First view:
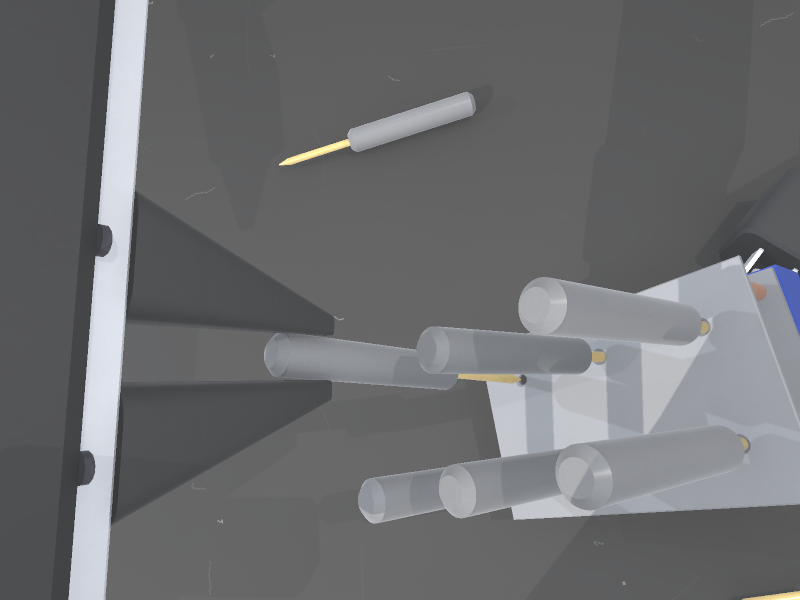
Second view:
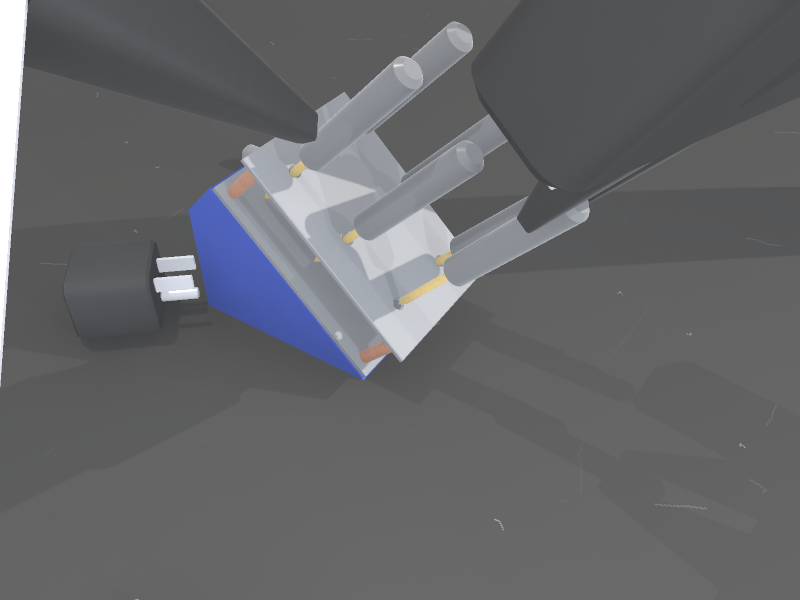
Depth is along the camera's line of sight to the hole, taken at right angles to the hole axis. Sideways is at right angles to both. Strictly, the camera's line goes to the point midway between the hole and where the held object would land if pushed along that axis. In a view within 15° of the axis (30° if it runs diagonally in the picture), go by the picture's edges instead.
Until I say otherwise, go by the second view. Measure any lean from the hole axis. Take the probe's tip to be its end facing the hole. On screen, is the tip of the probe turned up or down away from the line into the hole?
down
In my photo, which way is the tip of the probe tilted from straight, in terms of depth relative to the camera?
Away from the camera
